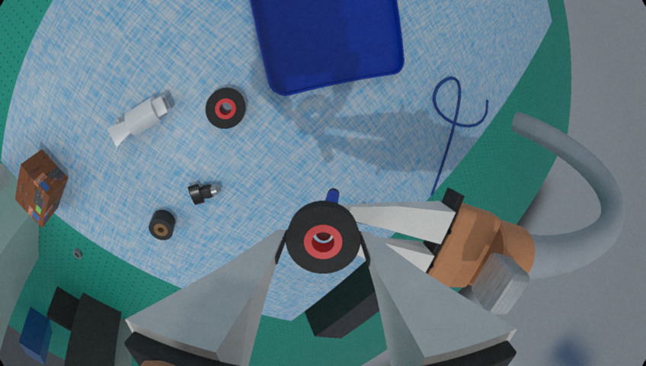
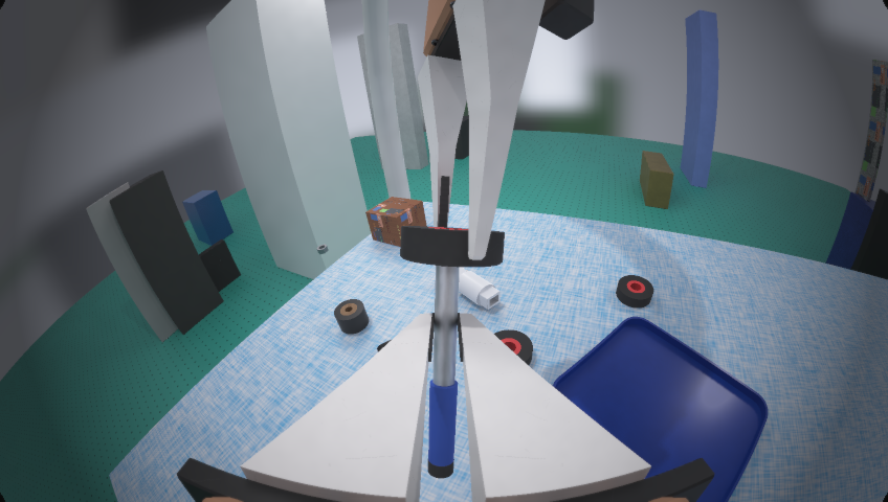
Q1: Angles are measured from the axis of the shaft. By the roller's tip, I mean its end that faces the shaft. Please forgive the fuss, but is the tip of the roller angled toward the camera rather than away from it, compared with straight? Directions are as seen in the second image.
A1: No
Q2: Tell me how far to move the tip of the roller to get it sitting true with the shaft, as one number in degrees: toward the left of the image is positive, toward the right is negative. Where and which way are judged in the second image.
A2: -1.6°
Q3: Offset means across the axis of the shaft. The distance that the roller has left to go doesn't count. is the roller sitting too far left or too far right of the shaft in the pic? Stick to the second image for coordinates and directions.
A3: too far right
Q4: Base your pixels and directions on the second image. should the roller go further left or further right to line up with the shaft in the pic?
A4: further left
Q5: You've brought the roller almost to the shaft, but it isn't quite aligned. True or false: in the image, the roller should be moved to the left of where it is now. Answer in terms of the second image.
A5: True
